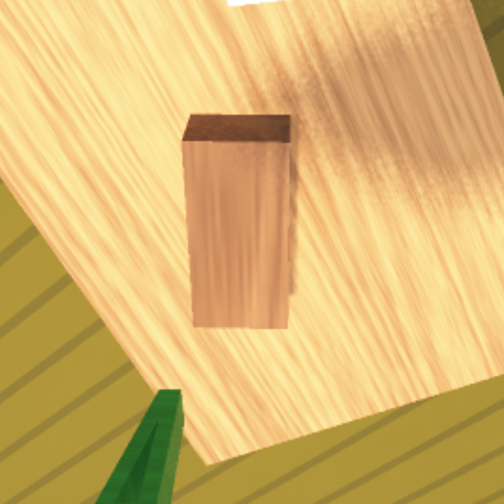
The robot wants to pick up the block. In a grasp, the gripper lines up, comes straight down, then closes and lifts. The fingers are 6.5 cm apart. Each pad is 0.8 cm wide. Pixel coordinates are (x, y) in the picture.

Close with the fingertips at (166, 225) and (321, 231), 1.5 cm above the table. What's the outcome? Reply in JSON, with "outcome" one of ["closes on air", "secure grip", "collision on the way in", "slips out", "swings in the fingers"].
{"outcome": "secure grip"}
